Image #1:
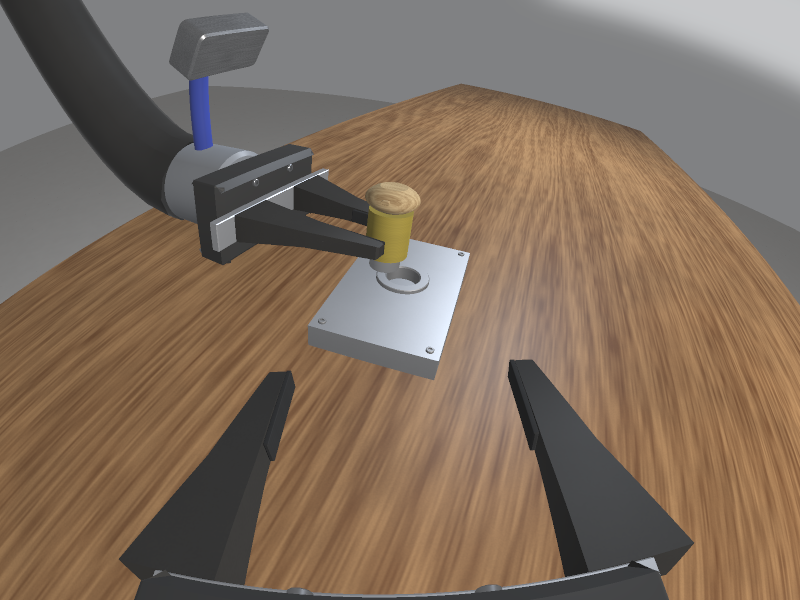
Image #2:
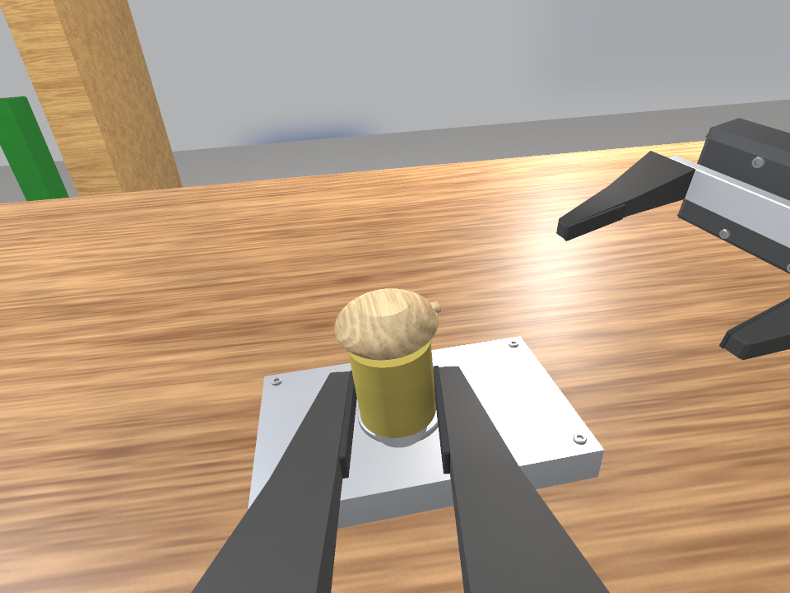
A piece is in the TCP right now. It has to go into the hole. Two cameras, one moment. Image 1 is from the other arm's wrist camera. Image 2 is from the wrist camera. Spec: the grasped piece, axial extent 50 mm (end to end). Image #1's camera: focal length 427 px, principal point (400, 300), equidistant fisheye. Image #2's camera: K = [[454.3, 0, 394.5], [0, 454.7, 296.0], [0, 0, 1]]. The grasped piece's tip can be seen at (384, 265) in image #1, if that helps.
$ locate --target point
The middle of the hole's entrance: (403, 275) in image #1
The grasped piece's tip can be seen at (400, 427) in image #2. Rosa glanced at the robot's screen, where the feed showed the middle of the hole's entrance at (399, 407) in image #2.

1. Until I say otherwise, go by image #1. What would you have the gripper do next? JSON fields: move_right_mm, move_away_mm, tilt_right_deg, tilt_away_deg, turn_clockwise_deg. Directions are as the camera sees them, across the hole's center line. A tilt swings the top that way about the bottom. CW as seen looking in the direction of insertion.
{"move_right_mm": 11.9, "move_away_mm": -4.5, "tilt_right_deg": -1, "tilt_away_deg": -2, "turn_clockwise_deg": 0}
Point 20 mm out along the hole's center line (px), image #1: (407, 245)
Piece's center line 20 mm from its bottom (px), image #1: (388, 235)
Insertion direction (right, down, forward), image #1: [-0.11, 0.81, 0.58]
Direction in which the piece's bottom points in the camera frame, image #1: [-0.13, 0.83, 0.55]
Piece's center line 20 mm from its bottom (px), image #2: (394, 382)
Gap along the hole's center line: 2.5 mm
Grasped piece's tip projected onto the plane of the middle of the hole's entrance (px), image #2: (401, 433)
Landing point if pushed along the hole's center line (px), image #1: (383, 269)
